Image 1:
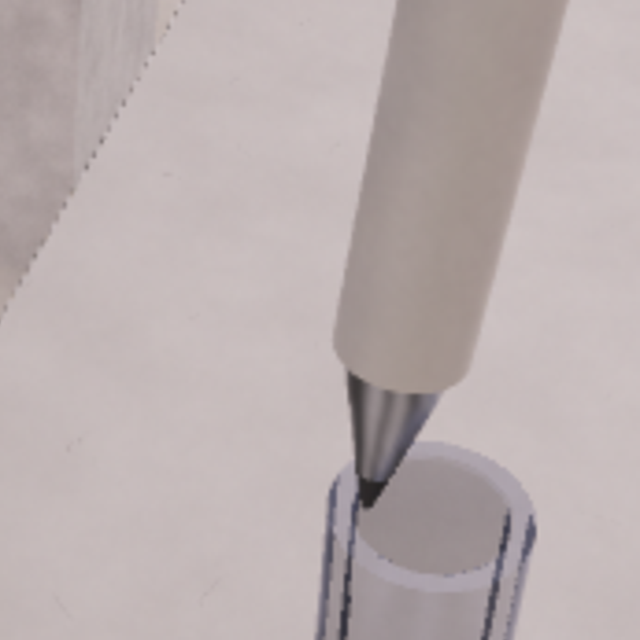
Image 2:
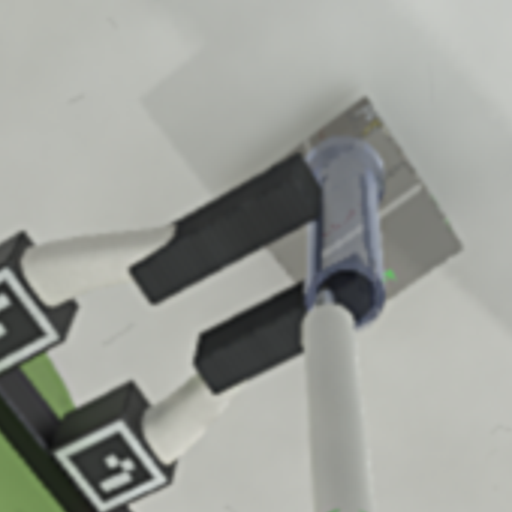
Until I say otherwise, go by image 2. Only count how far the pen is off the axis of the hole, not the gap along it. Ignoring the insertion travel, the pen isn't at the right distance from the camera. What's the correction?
Move it farther from the camera.
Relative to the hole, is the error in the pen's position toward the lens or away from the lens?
Toward the lens
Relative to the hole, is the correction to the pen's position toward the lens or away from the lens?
Away from the lens
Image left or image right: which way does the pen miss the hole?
Image left
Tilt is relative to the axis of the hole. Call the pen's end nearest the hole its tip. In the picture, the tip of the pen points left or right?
left
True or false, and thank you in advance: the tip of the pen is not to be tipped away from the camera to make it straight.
False
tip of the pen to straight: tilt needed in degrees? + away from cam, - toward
+4°
